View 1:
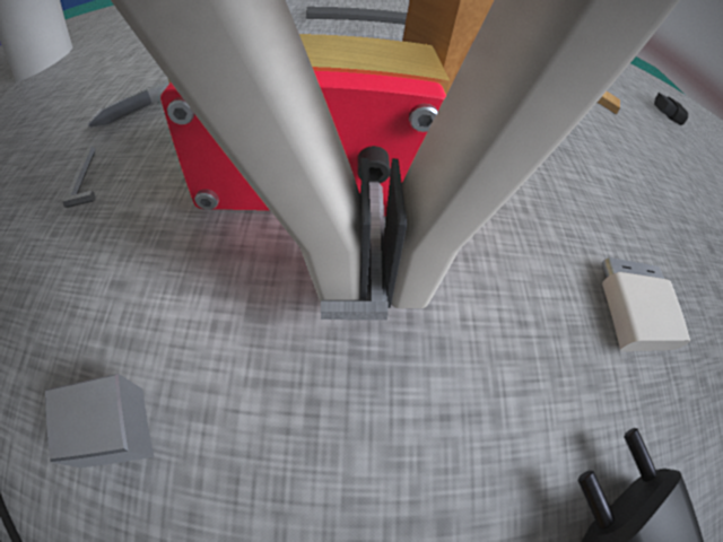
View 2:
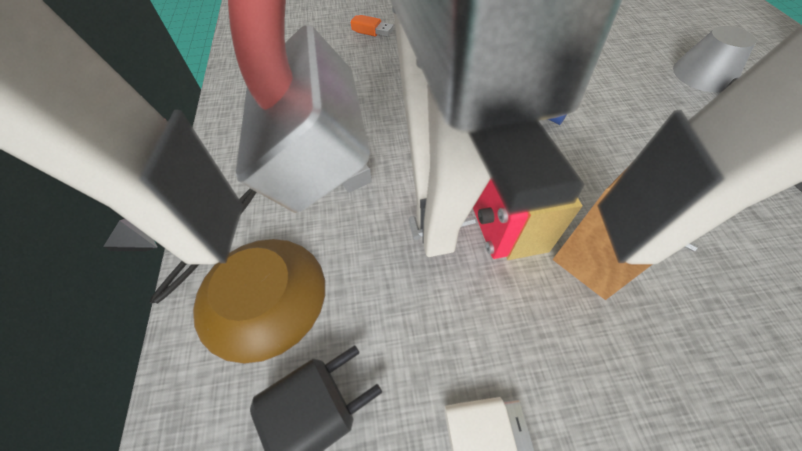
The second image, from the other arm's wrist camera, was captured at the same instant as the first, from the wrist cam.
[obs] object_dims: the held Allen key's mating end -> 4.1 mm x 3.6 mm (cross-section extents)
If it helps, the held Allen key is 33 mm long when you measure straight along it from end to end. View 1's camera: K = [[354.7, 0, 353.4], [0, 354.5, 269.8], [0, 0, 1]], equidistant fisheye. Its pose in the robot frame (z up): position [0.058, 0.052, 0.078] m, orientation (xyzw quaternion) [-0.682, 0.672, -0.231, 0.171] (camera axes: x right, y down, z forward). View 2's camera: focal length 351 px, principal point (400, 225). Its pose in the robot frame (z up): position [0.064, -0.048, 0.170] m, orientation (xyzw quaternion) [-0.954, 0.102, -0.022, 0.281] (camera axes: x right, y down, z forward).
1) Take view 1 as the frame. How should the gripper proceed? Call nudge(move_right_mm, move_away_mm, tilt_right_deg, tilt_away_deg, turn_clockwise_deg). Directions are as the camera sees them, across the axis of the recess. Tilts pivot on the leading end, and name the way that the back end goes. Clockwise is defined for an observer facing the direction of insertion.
nudge(0.3, -1.8, 1, -7, 5)
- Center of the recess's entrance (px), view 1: (374, 173)
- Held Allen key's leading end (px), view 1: (373, 186)
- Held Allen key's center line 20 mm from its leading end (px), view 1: (375, 261)
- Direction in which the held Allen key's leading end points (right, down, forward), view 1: [0.01, -0.90, 0.44]
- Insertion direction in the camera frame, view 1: [0.00, -0.84, 0.55]
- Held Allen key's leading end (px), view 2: (475, 219)
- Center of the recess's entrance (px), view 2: (480, 216)
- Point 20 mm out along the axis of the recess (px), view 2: (441, 223)
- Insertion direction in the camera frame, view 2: [0.98, -0.18, 0.09]
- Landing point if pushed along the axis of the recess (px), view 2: (479, 219)
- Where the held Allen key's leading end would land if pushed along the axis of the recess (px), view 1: (373, 179)

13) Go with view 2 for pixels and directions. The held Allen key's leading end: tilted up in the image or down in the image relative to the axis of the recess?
Up

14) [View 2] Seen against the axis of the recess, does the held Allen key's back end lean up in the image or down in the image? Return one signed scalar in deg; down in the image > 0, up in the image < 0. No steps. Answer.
4
